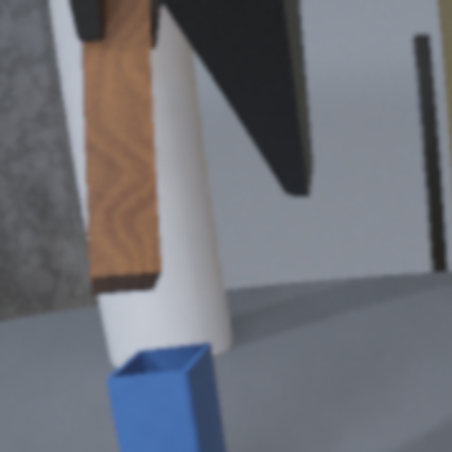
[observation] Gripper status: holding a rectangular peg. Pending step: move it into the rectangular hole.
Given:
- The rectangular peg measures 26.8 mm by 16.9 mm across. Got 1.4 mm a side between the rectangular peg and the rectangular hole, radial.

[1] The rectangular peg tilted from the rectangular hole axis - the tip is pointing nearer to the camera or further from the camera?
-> Nearer

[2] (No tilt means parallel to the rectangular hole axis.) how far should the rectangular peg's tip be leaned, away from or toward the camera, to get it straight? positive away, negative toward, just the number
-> +18°

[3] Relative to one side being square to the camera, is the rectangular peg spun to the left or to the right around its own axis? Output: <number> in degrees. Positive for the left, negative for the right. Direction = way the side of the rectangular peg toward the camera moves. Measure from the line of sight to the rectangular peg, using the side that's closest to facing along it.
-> -3

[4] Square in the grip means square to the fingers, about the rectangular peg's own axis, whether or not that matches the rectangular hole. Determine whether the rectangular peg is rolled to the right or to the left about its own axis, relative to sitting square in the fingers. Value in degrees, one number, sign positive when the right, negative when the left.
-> 27

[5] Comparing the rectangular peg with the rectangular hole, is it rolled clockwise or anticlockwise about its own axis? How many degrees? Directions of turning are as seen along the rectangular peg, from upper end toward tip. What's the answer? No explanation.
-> 21 deg anticlockwise

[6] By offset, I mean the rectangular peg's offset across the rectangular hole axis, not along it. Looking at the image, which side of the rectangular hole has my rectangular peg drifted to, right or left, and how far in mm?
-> Left, 6.2 mm

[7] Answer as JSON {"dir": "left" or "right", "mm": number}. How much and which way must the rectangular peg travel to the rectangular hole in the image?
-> {"dir": "right", "mm": 6.2}

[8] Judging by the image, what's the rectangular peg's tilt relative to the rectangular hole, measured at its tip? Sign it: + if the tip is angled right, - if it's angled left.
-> -5°

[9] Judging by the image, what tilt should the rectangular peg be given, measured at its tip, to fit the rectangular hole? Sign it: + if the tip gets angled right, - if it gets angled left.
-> 5°

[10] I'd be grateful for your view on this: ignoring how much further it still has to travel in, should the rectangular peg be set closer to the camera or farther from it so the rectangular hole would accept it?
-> farther

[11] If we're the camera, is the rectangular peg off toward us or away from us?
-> toward us
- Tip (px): [124, 284]
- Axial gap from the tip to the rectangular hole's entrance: 24.5 mm
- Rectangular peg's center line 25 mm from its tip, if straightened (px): [110, 187]
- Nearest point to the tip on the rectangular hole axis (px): [147, 273]
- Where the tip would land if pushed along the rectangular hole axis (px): [140, 376]
